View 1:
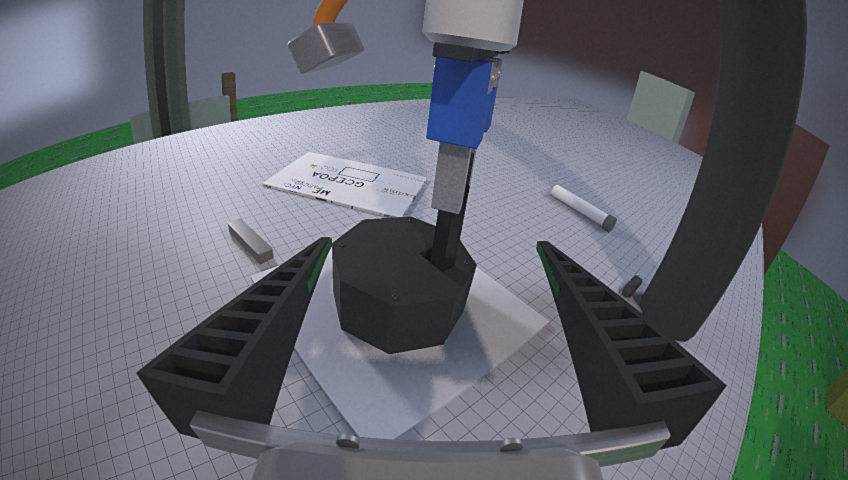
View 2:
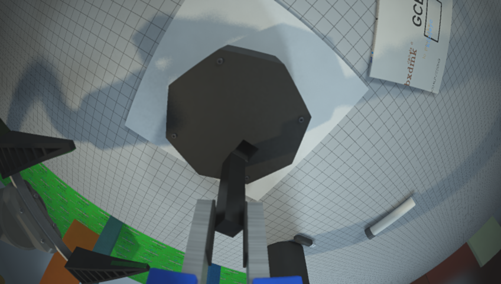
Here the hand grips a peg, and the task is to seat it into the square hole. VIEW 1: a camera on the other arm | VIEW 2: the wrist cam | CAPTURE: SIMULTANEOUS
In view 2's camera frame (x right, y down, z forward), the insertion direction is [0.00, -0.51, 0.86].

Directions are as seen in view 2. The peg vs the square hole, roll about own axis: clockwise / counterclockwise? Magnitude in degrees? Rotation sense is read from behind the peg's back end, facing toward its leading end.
counterclockwise, 0.6°
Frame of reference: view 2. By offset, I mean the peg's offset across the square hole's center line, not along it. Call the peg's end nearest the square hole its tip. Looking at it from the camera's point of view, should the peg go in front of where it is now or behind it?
front
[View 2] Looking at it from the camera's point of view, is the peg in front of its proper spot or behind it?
behind
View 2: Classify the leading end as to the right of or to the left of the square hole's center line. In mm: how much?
left, 8.3 mm
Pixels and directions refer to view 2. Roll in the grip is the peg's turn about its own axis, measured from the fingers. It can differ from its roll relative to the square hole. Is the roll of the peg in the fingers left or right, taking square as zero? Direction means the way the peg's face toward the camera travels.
right
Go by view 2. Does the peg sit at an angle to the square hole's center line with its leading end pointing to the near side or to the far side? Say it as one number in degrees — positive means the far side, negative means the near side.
+2.0
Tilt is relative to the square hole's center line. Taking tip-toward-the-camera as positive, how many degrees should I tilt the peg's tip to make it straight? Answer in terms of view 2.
2.0 degrees
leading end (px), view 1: (442, 264)
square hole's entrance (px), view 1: (432, 254)
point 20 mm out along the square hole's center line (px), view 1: (436, 232)
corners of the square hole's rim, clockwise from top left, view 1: (419, 252), (433, 247), (445, 256), (431, 262)
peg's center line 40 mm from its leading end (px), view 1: (450, 215)
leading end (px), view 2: (233, 161)
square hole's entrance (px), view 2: (245, 151)
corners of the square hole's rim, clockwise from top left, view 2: (243, 139), (258, 149), (247, 161), (232, 152)
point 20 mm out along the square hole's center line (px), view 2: (245, 167)
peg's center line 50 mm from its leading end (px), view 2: (230, 210)
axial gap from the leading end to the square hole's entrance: 0.4 mm
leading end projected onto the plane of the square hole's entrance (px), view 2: (233, 161)
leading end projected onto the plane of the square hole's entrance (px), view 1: (442, 265)
